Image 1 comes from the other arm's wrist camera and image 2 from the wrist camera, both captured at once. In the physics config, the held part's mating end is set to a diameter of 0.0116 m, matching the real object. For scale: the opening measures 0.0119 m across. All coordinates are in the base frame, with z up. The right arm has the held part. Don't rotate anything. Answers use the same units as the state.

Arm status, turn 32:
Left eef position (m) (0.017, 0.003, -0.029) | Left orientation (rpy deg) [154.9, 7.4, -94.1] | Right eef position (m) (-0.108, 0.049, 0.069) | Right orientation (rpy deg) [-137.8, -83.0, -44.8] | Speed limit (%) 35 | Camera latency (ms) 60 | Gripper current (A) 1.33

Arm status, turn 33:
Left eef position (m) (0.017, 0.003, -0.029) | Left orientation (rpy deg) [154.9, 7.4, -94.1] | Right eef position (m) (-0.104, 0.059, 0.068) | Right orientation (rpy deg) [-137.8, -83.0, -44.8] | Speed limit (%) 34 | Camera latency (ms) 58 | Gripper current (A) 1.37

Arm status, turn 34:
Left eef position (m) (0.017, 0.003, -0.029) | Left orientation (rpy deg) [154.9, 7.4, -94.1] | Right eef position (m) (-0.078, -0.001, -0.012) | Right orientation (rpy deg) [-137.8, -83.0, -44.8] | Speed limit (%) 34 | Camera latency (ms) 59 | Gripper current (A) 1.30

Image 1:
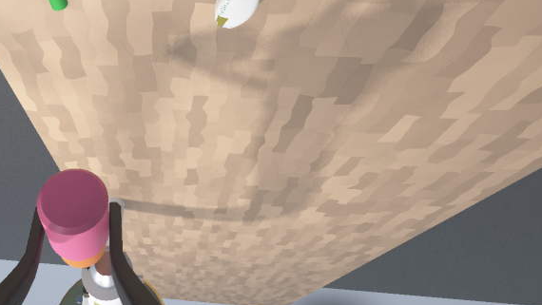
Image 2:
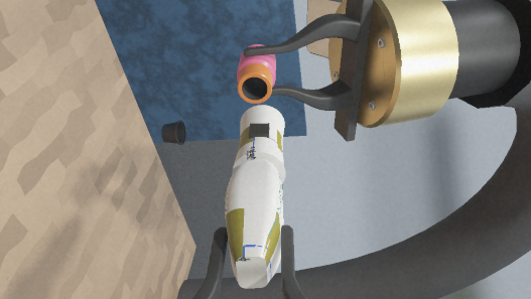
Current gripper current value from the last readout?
1.30 A
